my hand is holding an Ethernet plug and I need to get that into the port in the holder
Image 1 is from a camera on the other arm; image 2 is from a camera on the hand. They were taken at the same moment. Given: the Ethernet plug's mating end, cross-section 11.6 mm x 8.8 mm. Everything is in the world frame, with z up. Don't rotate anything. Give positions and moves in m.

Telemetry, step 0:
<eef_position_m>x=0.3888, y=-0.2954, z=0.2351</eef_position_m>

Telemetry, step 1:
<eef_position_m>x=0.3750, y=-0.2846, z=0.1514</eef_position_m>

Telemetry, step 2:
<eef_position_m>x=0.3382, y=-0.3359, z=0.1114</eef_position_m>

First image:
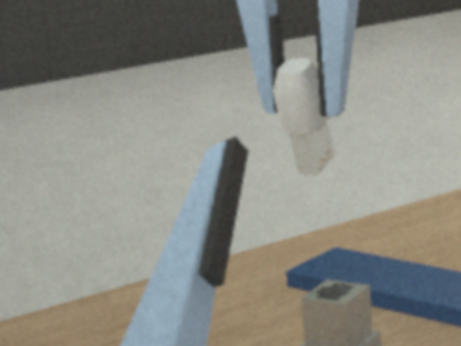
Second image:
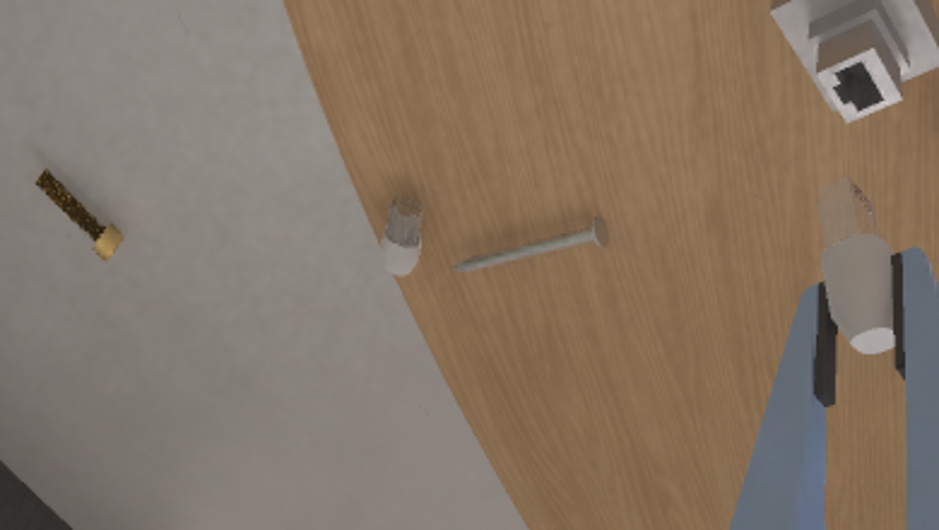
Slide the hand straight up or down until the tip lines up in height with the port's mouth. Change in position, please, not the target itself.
x=0.0000, y=0.0000, z=-0.0405

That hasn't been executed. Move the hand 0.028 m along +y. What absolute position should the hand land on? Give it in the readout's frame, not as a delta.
x=0.3382, y=-0.3079, z=0.1114
